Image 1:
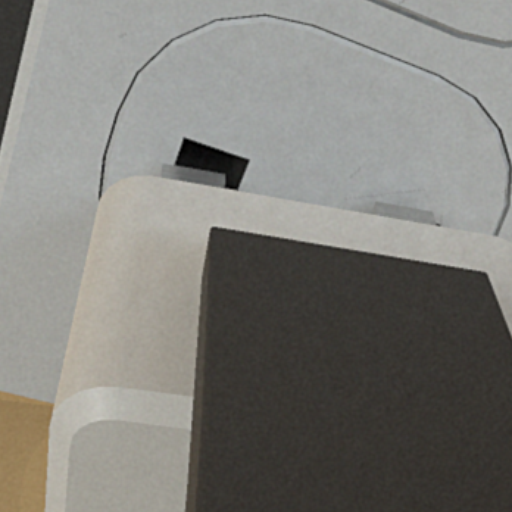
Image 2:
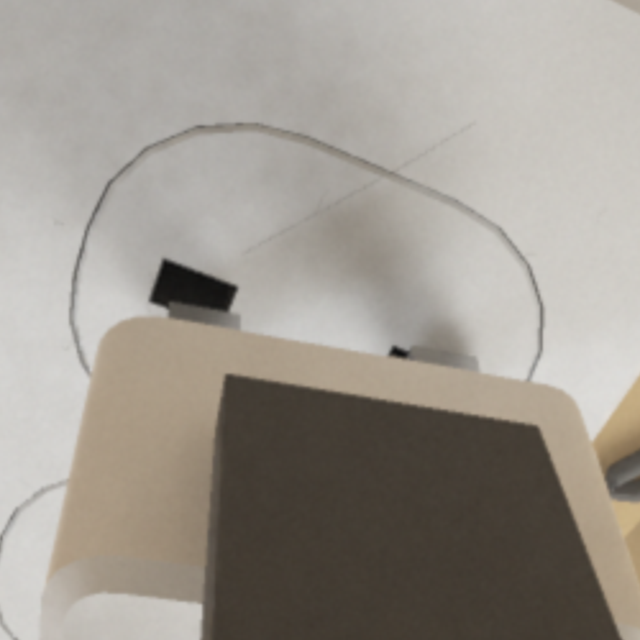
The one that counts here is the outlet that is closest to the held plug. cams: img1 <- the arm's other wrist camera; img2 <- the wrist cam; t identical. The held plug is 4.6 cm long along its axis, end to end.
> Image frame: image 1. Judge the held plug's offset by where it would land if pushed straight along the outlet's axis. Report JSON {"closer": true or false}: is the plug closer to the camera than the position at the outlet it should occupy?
{"closer": true}
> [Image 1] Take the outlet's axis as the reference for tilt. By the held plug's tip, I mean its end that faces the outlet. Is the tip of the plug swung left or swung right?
It's swung right.
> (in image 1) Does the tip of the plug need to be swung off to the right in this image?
No.
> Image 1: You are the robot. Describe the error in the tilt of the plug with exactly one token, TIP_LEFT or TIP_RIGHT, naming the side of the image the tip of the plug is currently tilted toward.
TIP_RIGHT
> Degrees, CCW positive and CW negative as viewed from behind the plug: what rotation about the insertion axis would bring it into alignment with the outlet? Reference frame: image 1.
-10.5°
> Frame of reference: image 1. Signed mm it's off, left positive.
1 mm
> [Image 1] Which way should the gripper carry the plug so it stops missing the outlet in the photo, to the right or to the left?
It should carry it to the right.
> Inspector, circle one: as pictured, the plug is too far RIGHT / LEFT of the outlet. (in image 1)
Left
